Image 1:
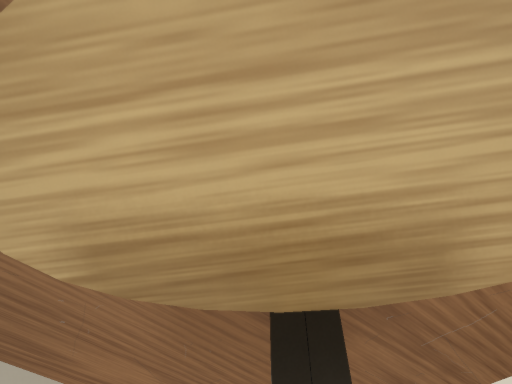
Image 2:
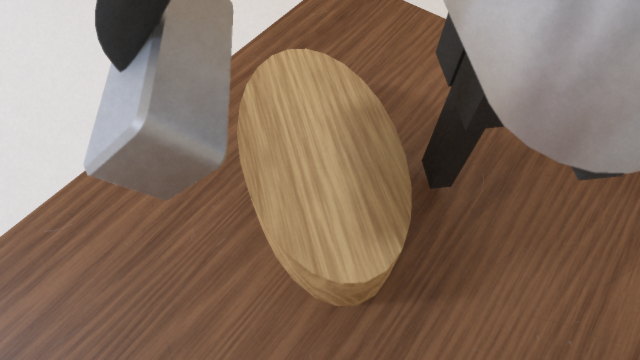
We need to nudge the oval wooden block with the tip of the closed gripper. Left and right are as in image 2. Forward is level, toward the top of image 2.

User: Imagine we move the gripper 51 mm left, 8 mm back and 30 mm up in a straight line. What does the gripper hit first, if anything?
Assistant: The oval wooden block
